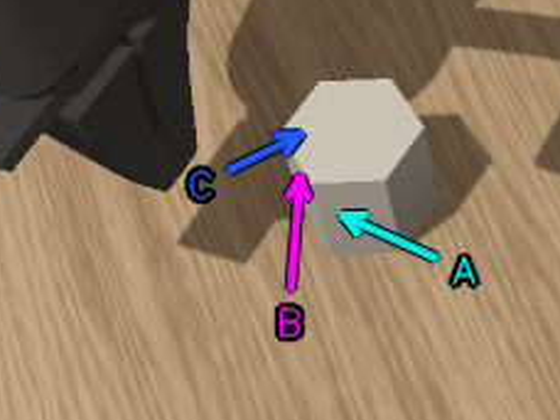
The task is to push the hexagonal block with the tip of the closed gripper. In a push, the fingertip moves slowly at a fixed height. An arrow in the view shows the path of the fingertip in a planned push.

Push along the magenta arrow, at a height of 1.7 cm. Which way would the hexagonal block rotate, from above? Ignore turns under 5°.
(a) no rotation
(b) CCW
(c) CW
c
